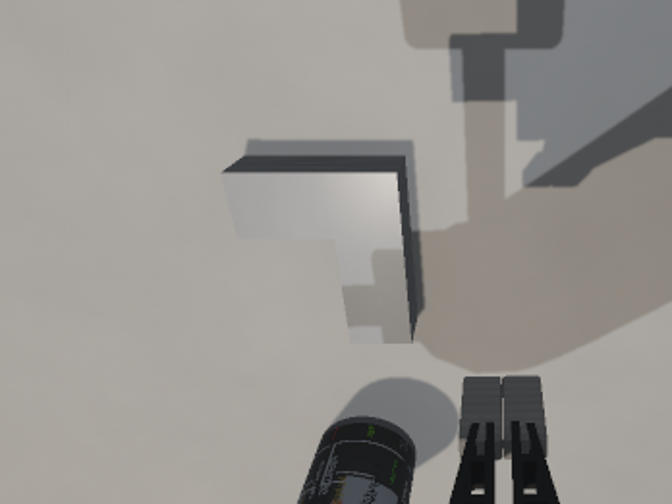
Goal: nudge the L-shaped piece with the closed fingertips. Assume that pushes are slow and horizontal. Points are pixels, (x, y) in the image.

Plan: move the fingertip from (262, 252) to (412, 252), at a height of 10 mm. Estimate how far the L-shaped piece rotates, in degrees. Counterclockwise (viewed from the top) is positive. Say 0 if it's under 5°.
28
